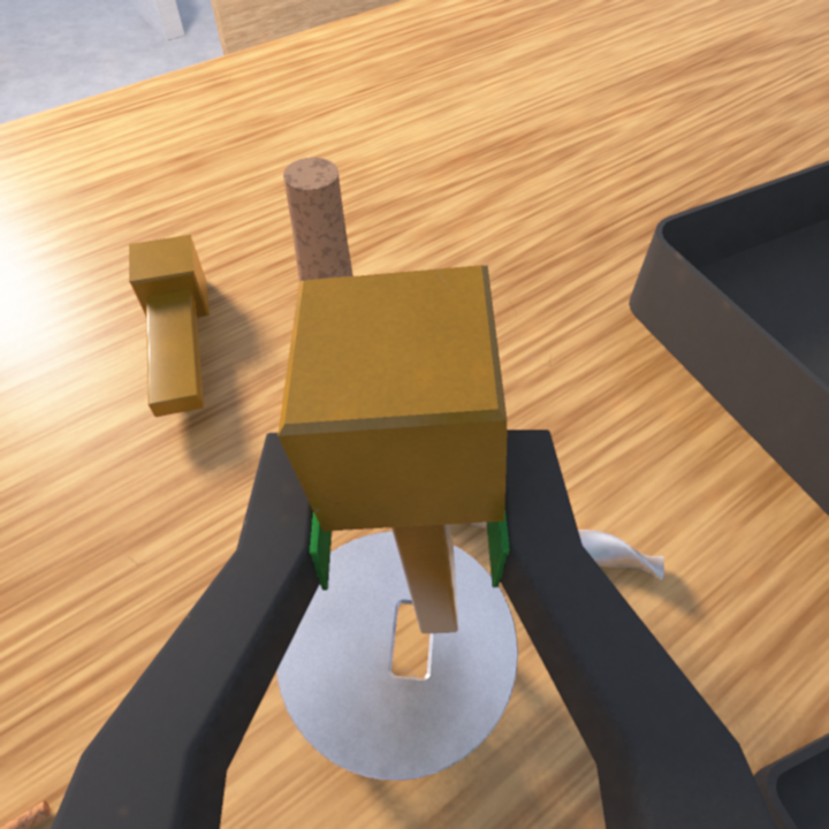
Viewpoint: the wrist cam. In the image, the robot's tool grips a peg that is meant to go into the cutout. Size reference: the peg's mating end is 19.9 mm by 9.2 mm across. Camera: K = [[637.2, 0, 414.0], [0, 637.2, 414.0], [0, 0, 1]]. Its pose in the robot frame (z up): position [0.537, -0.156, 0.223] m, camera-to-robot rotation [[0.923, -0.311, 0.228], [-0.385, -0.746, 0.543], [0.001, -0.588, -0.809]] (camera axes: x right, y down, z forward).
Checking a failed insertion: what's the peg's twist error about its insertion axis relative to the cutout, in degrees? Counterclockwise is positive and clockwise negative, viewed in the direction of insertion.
6°
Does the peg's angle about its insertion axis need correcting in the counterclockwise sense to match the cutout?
No.
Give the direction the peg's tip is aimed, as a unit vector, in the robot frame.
[0.09, -0.05, -0.99]
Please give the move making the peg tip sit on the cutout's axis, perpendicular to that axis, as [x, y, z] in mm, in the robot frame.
[-6.1, 1.9, 0.0]
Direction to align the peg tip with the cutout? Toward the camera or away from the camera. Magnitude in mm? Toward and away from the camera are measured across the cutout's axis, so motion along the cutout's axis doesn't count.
toward, 1.0 mm
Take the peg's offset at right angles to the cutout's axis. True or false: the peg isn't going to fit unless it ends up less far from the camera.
True
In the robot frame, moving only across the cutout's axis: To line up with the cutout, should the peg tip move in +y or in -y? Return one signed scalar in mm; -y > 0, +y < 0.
-1.9
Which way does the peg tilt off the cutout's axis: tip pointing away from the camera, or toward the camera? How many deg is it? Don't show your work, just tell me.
0°
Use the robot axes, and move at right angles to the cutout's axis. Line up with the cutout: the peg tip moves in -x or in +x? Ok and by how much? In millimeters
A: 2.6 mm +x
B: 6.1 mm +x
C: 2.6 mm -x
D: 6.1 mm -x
D
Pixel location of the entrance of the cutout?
(412,638)
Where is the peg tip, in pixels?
(438,593)
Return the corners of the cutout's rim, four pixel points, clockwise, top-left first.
(398,601), (432,604), (426,677), (390,674)
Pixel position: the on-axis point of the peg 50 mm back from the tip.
(419,492)
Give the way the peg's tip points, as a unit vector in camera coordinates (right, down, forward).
[0.10, 0.60, 0.80]
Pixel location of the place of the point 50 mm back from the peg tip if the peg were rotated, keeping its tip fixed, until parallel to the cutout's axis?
(446,494)
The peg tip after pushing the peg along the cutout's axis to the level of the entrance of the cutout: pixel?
(434,636)
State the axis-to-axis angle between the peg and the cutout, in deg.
6°
